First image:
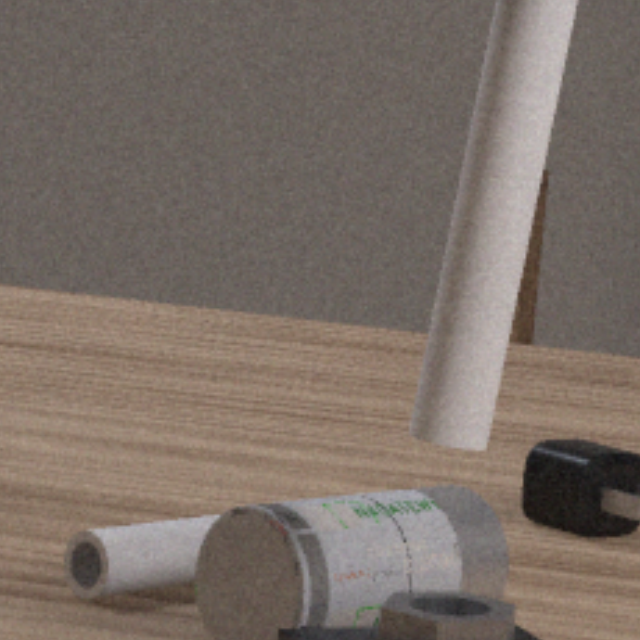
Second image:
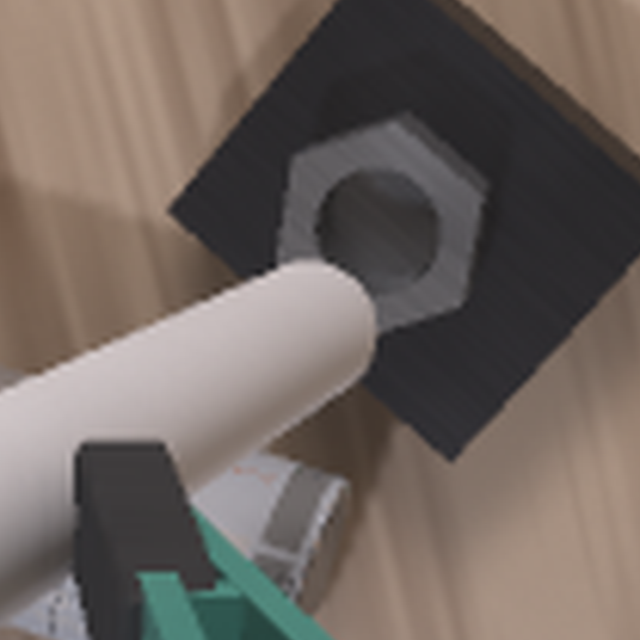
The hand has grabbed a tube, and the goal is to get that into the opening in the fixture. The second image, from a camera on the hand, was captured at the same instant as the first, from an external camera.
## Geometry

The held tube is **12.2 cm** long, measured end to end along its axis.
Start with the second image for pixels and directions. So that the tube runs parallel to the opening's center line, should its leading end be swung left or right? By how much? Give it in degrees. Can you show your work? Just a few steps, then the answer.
Leading end at [310, 329]
50 mm back along its center line: [163, 412]
If it were straight, that would be at [192, 463]
The difference has a component of 32.1 px left
At about 10.87 px/mm, that's 32.1 / 10.87 = 3.0 mm
Its rear end leans asin(3.0 / 50) = 3° that way, so its leading end points right
Answer: 3° left
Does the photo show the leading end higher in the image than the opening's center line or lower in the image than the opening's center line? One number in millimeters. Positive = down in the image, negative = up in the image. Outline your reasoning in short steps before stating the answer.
Leading end at [310, 329], opening at [377, 231]
Gap along the axis ≈ 30.6 mm
Pushed straight in, it lands at [362, 270]
Its miss has a component of 39.6 px down in the image
Scale that way ≈ 7.98 px/mm
Offset = 39.6 / 7.98 = 5.0 mm
Answer: +5.0
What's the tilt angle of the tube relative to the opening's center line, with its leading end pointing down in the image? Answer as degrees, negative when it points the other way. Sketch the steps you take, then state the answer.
Leading end at [310, 329]
50 mm back along its center line: [163, 412]
If it were straight, that would be at [192, 463]
The difference has a component of 45.7 px up in the image
At about 10.71 px/mm, that's 45.7 / 10.71 = 4.3 mm
Its rear end leans asin(4.3 / 50) = 5° that way, so its leading end points down in the image
Answer: +5
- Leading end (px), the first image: [447, 440]
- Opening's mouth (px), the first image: [449, 605]
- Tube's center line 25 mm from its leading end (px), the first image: [473, 312]
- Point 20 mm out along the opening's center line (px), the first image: [459, 501]
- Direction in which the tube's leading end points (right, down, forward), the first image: [-0.20, 0.98, 0.00]
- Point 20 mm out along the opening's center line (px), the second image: [346, 266]
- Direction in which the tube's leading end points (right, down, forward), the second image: [0.45, -0.12, 0.88]
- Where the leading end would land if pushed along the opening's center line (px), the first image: [432, 599]
